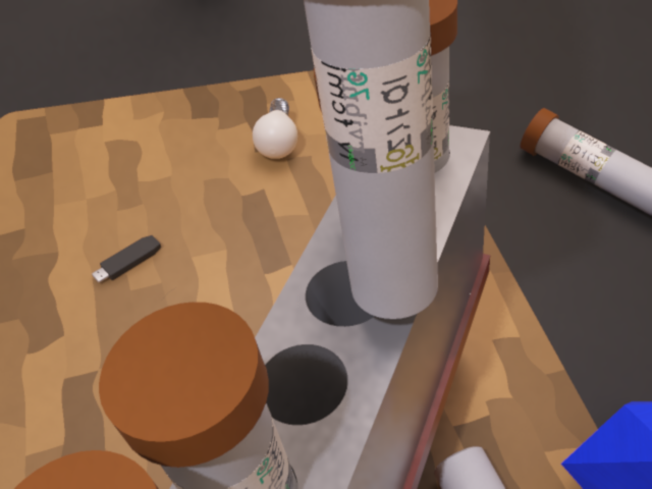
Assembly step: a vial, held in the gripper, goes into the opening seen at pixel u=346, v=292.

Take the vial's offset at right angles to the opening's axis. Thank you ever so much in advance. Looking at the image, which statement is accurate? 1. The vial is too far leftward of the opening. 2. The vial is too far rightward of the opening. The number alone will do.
2
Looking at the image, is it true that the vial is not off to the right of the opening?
No
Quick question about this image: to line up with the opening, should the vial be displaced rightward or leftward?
It should be displaced leftward.
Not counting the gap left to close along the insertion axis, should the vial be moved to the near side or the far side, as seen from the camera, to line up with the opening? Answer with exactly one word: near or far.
far
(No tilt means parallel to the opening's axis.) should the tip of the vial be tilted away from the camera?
yes
